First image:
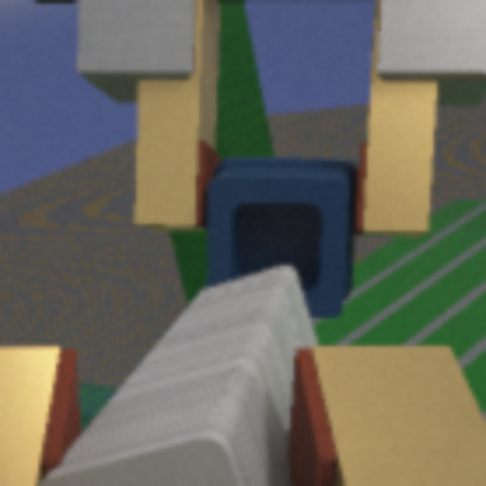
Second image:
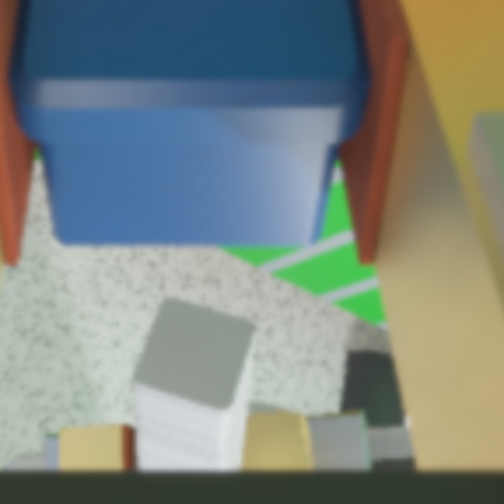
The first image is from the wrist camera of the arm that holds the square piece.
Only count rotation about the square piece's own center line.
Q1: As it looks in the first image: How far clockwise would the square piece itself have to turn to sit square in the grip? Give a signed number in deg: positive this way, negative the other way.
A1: 18

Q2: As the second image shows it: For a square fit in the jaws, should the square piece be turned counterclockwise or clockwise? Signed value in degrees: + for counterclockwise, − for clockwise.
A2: 18

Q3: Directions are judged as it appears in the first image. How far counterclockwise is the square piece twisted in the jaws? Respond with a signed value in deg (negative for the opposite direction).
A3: 18

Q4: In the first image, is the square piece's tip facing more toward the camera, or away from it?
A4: away

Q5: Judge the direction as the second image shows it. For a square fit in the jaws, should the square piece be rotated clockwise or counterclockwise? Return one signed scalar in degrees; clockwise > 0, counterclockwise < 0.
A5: -18
